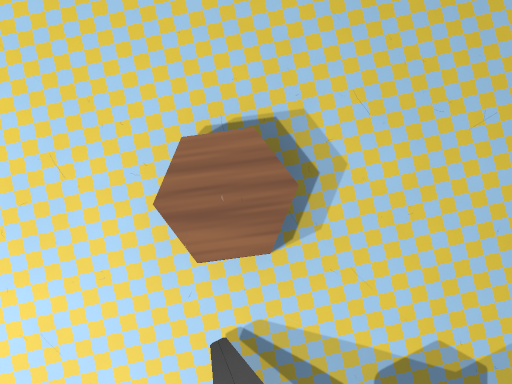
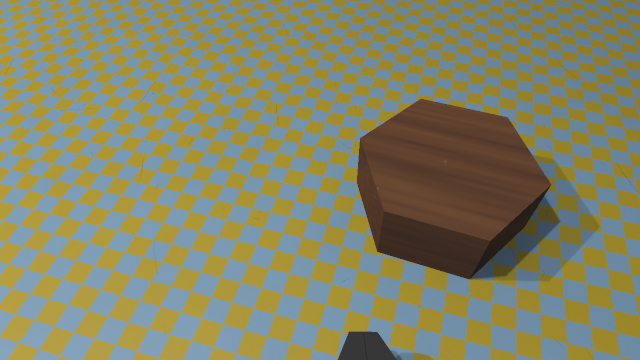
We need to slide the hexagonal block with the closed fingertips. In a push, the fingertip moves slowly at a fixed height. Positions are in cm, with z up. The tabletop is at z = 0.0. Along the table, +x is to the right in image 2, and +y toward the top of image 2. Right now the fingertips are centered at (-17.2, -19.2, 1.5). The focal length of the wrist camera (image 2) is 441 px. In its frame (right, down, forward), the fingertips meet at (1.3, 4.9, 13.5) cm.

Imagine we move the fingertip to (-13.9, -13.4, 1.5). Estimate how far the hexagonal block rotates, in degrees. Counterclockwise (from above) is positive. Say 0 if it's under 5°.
0

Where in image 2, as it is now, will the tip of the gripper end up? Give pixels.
(439, 189)

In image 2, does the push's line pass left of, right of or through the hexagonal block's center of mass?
Through it
